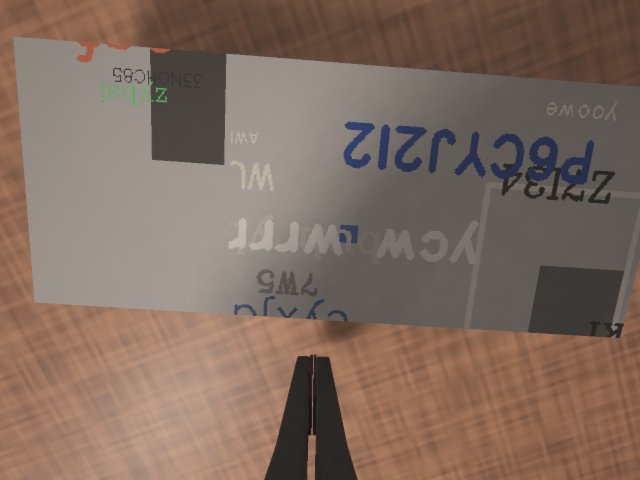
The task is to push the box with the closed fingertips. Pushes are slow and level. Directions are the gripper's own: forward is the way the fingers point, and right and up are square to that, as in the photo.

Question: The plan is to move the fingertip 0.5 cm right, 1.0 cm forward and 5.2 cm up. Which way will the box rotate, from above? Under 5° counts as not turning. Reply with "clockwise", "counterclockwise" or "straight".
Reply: straight

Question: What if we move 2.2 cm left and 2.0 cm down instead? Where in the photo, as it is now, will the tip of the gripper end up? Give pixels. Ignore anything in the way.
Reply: (253, 414)

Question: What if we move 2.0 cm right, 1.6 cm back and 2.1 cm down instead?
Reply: (372, 459)

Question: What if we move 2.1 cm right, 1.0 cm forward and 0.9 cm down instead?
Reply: (365, 371)
